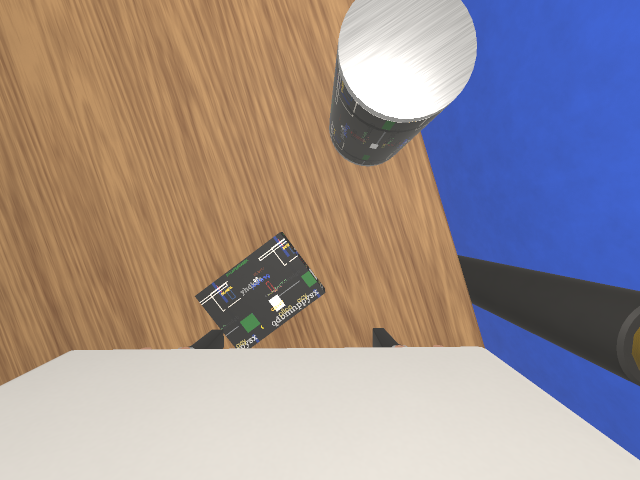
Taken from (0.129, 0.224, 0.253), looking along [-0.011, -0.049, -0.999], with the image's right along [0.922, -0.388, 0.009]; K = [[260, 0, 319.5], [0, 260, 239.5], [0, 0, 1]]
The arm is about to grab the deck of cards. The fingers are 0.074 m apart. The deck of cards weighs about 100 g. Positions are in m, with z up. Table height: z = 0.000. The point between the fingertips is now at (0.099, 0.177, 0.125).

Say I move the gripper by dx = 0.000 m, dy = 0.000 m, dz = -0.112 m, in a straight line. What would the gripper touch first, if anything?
The deck of cards

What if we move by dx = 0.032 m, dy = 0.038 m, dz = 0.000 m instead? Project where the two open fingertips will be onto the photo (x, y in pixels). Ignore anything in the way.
(251, 242) and (402, 242)

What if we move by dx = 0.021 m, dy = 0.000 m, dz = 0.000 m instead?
(262, 322) and (410, 321)

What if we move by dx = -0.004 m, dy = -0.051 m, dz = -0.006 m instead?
(260, 424) and (399, 422)

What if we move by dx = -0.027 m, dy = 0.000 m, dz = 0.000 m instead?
(173, 359) and (322, 358)

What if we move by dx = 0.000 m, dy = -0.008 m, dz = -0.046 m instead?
(253, 320) and (363, 319)

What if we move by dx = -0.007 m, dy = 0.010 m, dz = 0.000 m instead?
(202, 325) and (351, 324)

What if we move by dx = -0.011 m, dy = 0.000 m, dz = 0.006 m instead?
(198, 353) and (354, 351)

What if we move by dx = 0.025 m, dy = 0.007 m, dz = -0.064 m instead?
(281, 280) and (381, 279)
